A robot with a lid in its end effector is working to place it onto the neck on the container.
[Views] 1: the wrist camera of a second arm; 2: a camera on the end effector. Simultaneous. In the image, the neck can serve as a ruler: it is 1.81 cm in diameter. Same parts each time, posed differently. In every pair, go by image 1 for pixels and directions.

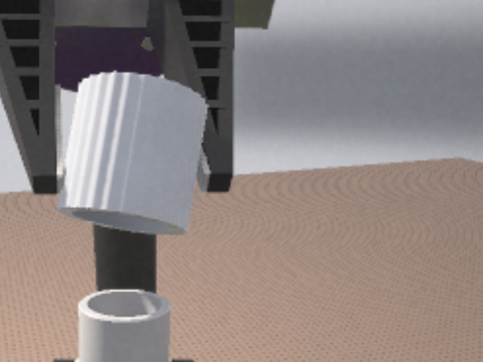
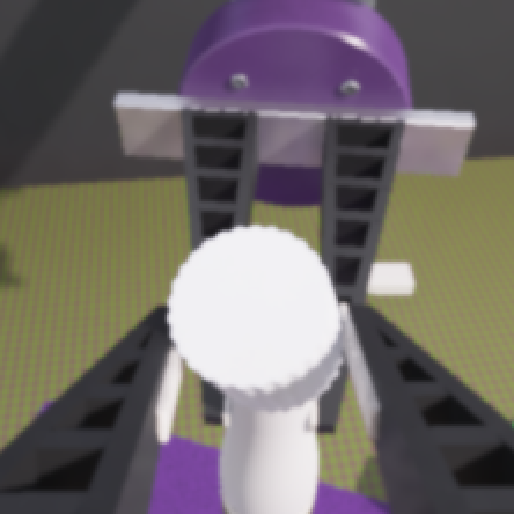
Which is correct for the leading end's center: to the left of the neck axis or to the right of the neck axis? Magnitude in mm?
1 mm left
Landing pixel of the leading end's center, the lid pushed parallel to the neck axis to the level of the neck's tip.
[121, 294]

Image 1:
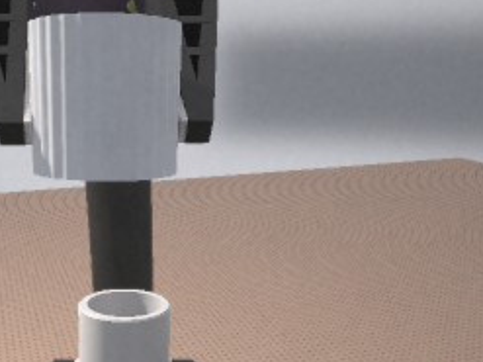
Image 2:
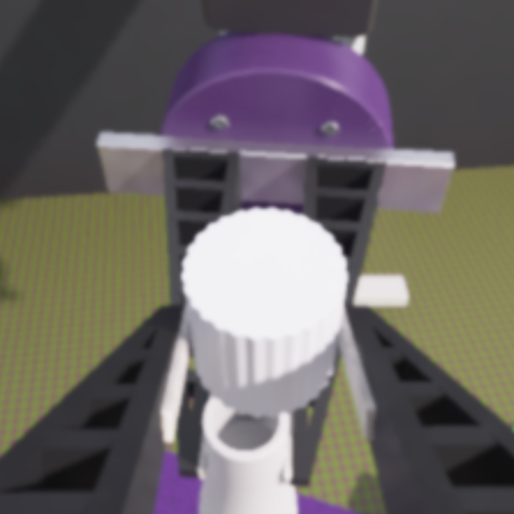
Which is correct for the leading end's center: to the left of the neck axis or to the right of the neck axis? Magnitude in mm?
4 mm left
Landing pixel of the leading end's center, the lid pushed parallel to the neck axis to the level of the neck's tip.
[105, 304]

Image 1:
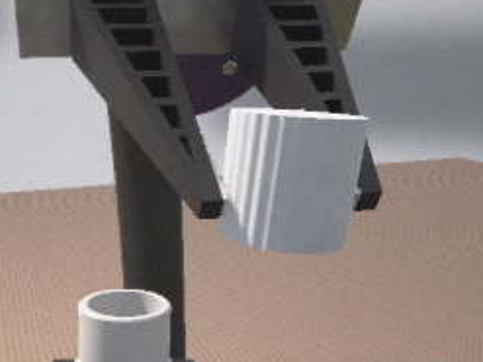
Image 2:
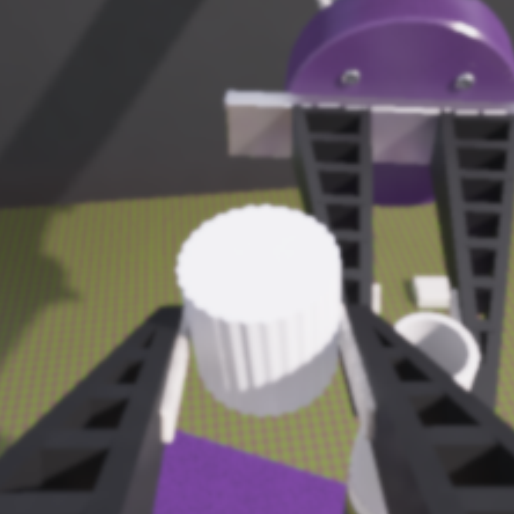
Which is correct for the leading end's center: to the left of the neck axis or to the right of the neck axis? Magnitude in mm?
30 mm right
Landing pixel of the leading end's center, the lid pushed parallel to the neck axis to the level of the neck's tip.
[274, 285]

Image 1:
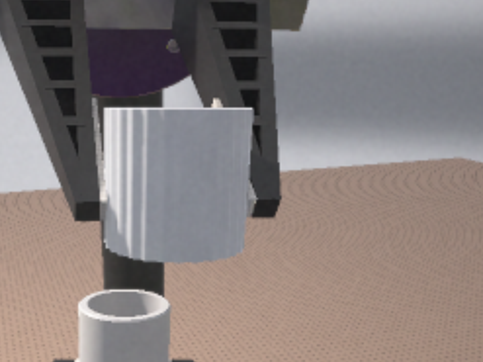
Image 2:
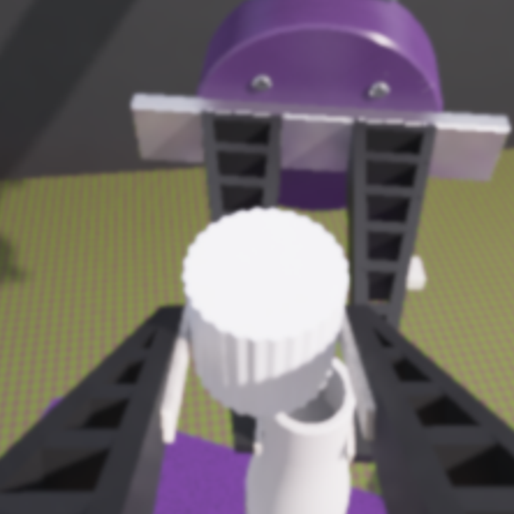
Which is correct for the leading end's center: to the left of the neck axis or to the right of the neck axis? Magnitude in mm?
9 mm right
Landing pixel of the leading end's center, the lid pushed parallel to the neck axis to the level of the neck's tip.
[171, 304]

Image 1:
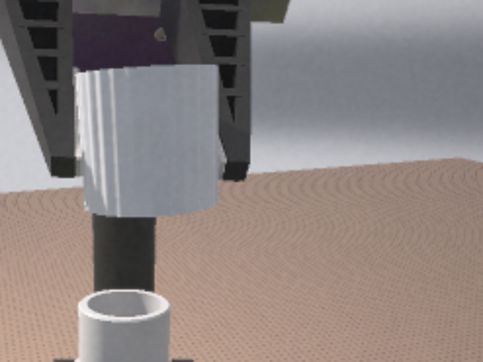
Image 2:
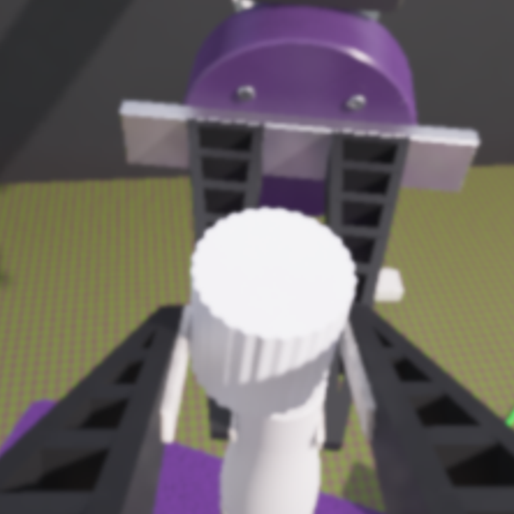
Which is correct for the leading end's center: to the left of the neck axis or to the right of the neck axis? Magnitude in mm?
5 mm right
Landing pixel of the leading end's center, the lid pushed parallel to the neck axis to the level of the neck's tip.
[149, 294]

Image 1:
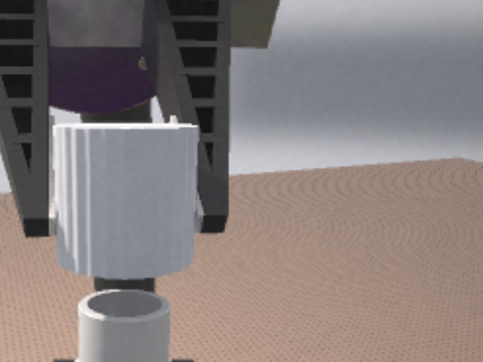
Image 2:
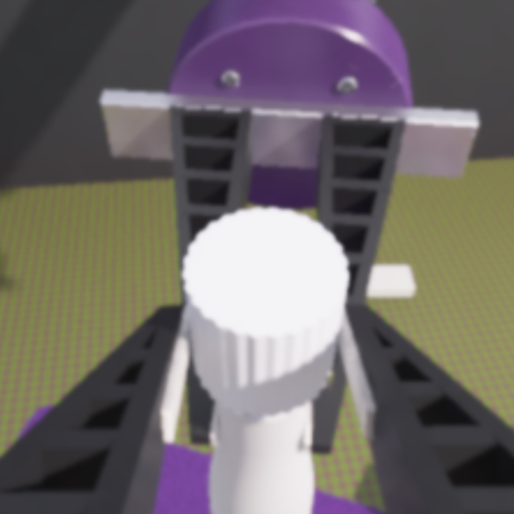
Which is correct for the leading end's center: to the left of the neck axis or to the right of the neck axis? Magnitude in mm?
0 mm
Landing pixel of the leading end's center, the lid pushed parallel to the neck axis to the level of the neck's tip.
[124, 303]
